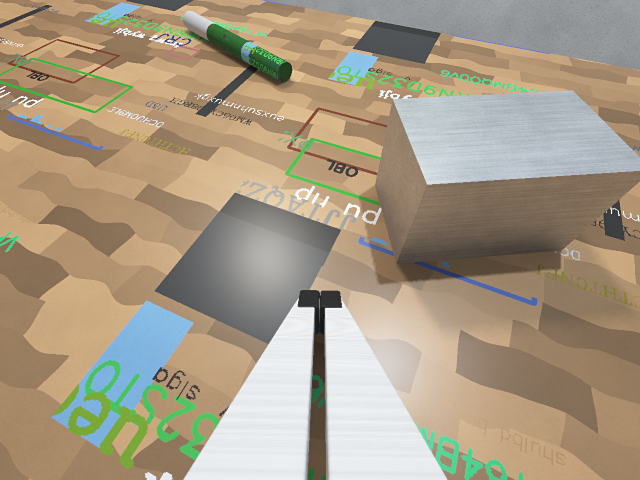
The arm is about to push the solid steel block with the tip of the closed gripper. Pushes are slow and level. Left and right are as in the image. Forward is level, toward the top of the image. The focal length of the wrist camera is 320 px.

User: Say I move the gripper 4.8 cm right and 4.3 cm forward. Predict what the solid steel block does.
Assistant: It slides along with almost no turn.

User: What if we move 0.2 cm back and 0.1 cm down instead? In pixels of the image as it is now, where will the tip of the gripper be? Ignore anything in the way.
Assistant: [319, 307]
